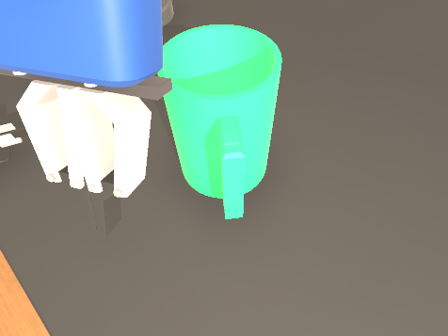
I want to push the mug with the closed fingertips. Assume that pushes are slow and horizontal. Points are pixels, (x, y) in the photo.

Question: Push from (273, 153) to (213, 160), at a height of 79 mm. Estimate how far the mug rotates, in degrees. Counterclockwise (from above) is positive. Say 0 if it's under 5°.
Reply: -20

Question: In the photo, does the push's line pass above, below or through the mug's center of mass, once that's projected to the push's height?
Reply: Below it
